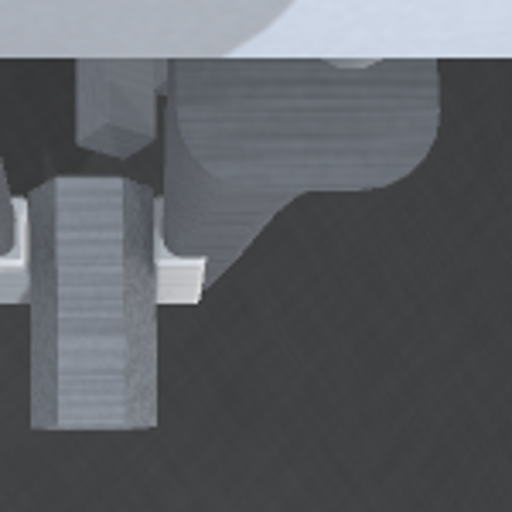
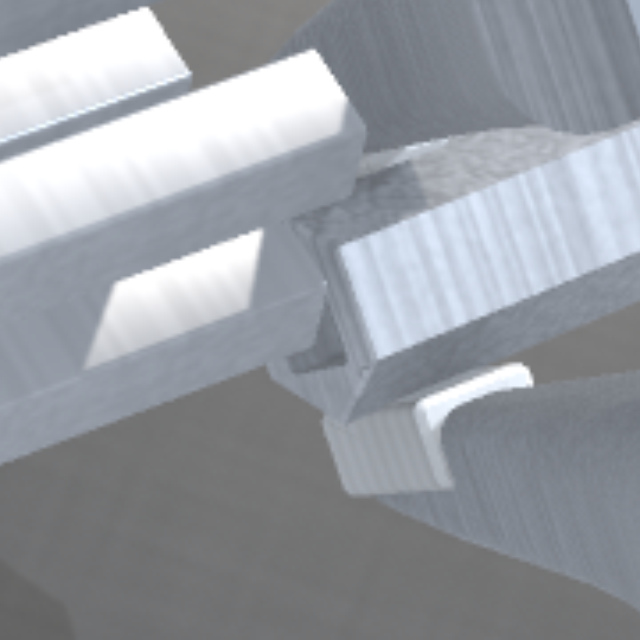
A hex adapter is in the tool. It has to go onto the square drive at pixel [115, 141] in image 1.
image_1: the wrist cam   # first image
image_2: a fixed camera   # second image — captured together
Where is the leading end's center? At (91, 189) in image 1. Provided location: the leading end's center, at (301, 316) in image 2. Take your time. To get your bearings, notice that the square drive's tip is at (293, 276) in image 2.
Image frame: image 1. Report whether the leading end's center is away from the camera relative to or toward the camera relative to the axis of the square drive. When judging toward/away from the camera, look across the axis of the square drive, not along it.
away
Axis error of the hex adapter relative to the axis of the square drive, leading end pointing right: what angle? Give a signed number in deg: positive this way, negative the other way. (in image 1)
-1
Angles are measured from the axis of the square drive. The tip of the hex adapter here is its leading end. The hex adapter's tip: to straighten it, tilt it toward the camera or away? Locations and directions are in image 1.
Away, by 8°.
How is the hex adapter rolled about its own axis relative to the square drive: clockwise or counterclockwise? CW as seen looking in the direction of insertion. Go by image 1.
counterclockwise
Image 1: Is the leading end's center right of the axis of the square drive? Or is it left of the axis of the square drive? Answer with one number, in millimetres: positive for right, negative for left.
-3
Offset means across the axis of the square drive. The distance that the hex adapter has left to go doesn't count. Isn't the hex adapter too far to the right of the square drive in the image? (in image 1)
No
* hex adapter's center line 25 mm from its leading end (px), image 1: (94, 414)
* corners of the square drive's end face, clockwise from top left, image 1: (74, 145), (106, 122), (157, 138), (124, 159)
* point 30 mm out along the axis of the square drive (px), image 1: (114, 420)
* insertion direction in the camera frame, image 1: [0.00, -0.98, 0.18]
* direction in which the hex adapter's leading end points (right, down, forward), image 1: [-0.01, -1.00, 0.04]
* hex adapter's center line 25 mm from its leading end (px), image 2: (630, 181)
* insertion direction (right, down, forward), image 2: [-0.90, 0.35, -0.27]
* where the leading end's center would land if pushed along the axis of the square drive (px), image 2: (264, 330)
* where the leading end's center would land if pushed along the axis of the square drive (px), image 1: (91, 167)
